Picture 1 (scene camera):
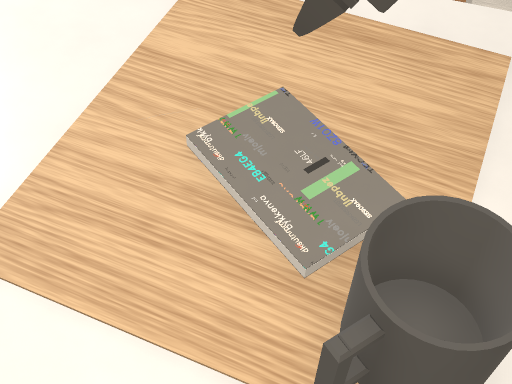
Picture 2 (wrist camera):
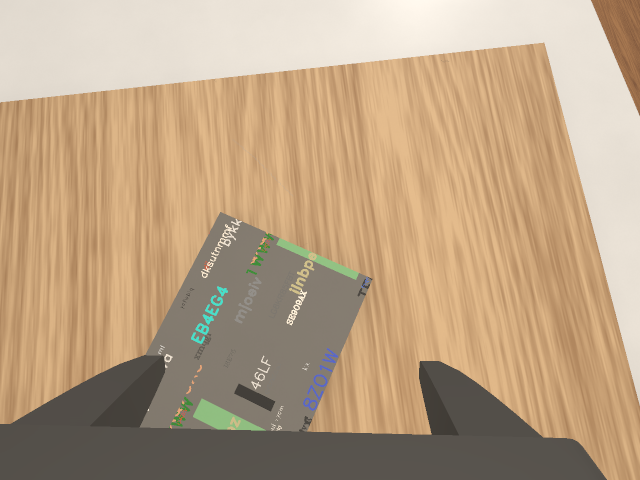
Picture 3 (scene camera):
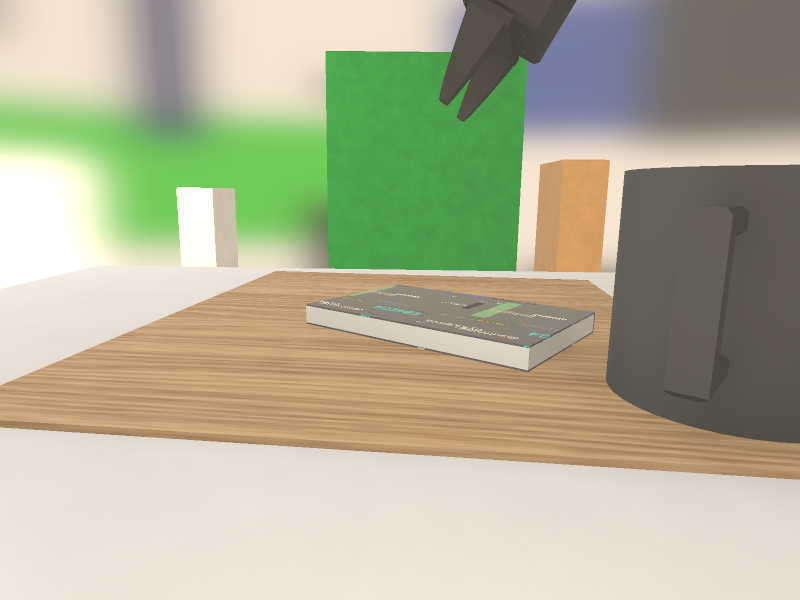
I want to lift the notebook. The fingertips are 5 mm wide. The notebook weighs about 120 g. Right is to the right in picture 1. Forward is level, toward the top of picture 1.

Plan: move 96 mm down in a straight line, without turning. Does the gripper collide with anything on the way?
No.
